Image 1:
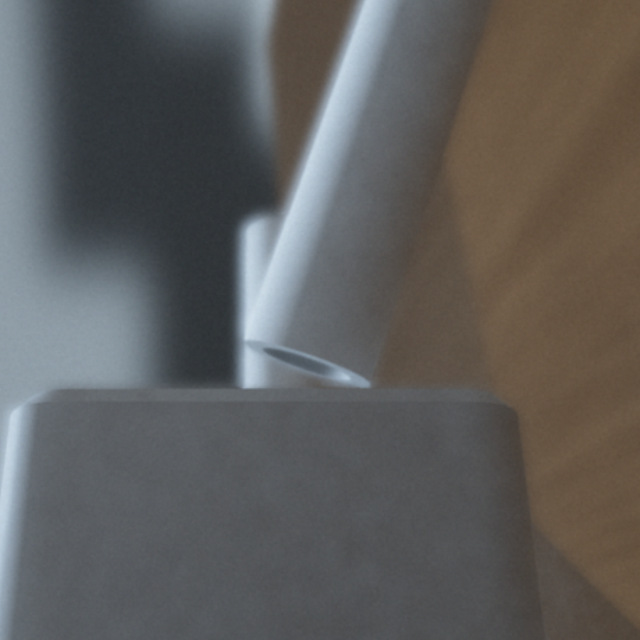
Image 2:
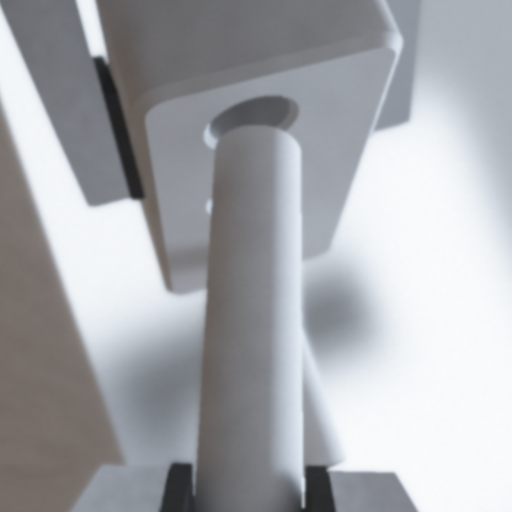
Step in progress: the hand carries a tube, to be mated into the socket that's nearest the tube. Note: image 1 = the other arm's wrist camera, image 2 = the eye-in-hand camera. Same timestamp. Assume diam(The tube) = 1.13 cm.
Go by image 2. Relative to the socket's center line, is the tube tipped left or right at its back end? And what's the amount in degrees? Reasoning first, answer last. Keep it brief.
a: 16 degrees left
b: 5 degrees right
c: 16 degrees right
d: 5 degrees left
Leading end at (257, 153)
30 mm back along its center line: (251, 363)
If it were straight, that would be at (333, 367)
The difference has a component of 73.4 px left
At about 8.6 px/mm, that's 73.4 / 8.6 = 8.5 mm
Its back end leans asin(8.5 / 30) = 16° that way, so its leading end points right
=> a
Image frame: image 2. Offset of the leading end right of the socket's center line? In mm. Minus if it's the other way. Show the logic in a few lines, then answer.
Leading end at (257, 153), socket at (252, 124)
Gap along the axis ≈ 4.9 mm
Pushed straight in, it lands at (246, 121)
Its miss has a component of 4.4 px left
Scale that way ≈ 7.46 px/mm
Offset = 4.4 / 7.46 = 0.6 mm
=> -0.6
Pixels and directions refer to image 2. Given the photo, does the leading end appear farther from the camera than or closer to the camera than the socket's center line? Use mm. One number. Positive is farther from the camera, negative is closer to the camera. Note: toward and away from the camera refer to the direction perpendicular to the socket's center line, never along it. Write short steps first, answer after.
Image 2: leading end at (257, 153), socket at (252, 124)
Image 1: leading end at (305, 364), socket at (295, 426)
Let g be the gap along the axis, d the offset away from image 2's camera, and s the offset to the right in image 2
s ≈ -0.6 mm
In image 2 it looks 3.7 mm out along the axis: 0.88 g + 0.47 d = 3.7
In image 1 it looks 5.1 mm out along the axis: 0.97 g - 0.23 d + 0.06 s = 5.1
Solving: g = 5.0 mm, d = -1.4 mm
=> -1.4
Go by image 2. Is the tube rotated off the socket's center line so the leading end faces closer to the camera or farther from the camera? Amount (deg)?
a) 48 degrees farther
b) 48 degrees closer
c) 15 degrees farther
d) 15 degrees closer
c
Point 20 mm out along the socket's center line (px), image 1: (292, 211)
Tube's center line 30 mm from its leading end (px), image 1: (412, 50)
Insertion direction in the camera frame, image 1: [0.00, 0.92, -0.38]
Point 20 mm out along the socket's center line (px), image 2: (299, 257)
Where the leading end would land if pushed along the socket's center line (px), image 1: (307, 422)
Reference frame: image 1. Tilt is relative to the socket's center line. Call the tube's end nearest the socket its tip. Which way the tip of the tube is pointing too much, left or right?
It points too much to the left.
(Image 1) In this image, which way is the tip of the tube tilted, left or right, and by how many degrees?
Left, 20 degrees
